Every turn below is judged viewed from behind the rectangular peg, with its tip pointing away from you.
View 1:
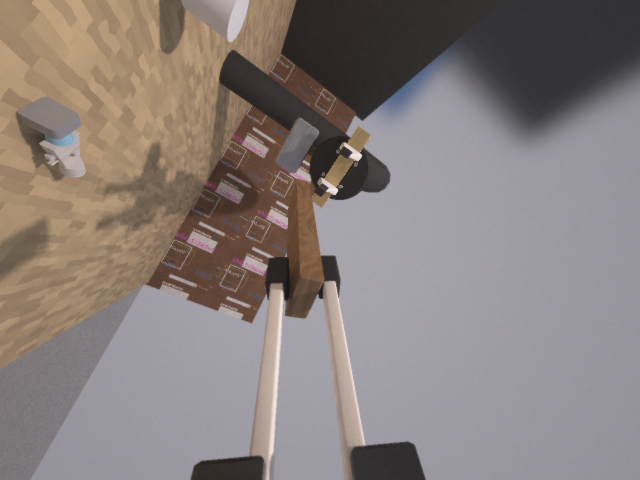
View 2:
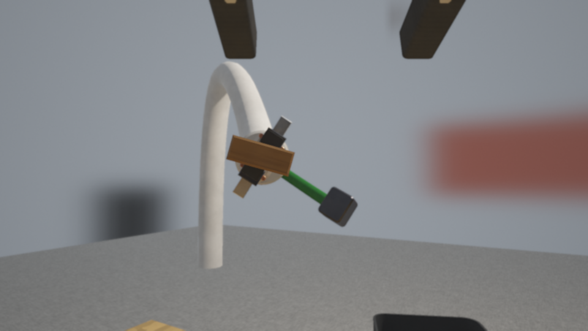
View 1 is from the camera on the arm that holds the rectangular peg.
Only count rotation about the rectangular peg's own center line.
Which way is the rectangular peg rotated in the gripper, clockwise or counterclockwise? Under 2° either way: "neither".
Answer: clockwise

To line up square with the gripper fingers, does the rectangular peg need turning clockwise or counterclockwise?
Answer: counterclockwise
